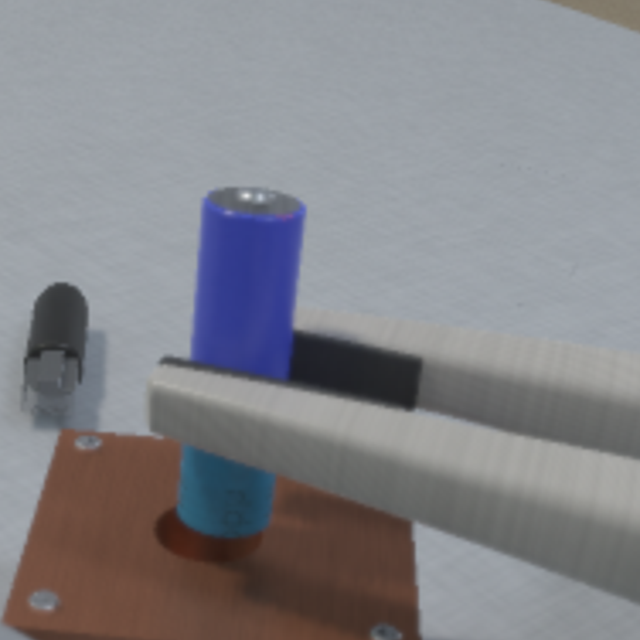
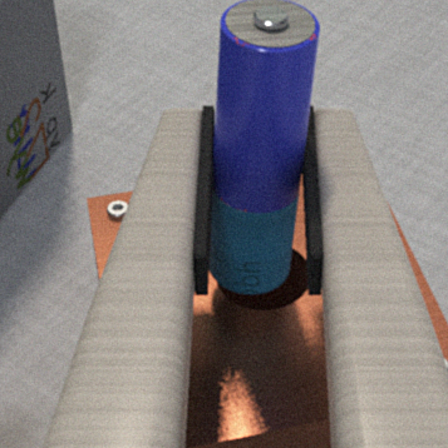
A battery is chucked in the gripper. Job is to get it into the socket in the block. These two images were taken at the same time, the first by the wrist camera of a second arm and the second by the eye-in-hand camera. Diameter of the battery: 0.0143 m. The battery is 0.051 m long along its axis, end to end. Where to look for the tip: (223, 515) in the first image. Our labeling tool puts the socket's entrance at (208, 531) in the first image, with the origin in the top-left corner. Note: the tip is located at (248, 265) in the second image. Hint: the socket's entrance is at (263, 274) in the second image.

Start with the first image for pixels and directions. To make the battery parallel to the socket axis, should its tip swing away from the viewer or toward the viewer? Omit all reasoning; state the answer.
Away

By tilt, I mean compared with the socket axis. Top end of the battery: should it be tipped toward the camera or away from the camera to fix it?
toward

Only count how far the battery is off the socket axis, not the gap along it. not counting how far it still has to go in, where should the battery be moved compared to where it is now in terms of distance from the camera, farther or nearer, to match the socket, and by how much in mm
farther, 3.3 mm

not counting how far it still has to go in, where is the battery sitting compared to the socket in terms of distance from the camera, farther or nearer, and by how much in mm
nearer, 3.3 mm

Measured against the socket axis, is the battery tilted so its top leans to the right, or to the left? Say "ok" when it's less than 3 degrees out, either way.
ok

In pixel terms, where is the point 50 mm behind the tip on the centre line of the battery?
(254, 200)

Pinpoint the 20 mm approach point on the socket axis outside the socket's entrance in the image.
(217, 420)

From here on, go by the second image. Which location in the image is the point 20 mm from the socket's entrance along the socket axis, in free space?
(263, 191)

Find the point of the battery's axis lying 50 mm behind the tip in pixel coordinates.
(270, 21)

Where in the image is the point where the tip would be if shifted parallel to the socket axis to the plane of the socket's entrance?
(248, 286)

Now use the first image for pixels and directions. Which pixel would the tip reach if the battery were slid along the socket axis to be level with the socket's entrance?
(221, 544)

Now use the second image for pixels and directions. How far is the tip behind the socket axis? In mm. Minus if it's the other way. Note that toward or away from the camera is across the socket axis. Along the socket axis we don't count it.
-2.9
